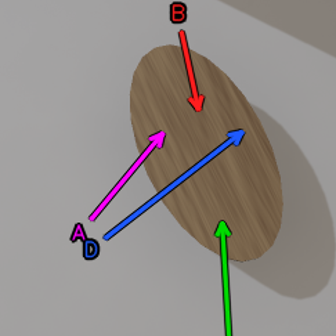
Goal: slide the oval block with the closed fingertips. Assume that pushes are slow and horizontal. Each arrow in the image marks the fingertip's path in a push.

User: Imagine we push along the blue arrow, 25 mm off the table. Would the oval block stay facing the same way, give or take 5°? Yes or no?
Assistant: No
